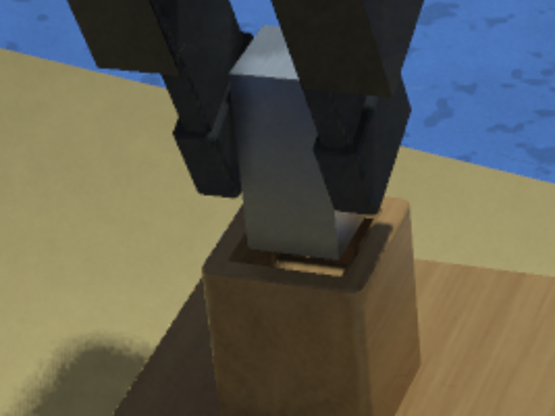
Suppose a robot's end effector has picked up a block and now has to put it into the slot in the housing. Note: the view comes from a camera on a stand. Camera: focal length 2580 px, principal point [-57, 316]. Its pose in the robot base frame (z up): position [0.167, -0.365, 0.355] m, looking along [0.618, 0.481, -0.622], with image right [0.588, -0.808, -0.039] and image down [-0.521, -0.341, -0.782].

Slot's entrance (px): [306, 234]
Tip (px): [309, 229]
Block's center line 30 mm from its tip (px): [295, 89]
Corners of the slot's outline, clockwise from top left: [274, 199], [373, 211], [339, 270], [238, 257]
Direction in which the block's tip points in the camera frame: [0.16, 0.81, 0.56]
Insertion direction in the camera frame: [0.16, 0.81, 0.57]
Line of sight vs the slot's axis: 56.1°
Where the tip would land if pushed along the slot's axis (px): [310, 238]
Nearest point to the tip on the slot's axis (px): [305, 225]
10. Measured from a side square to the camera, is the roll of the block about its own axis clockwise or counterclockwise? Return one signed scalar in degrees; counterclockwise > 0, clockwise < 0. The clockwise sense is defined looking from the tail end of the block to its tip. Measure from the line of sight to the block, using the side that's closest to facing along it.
-22.5
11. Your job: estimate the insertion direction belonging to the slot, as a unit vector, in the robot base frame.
[0.02, -0.13, -0.99]
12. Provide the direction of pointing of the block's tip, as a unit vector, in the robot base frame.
[0.02, -0.14, -0.99]
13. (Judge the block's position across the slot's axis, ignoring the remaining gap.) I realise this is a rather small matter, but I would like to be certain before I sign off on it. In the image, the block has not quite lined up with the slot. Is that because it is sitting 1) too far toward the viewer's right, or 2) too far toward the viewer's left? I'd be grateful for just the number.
1
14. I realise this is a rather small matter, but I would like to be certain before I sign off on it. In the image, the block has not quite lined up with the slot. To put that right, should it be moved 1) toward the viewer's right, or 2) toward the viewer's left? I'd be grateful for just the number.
2
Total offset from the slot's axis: 1.6 mm
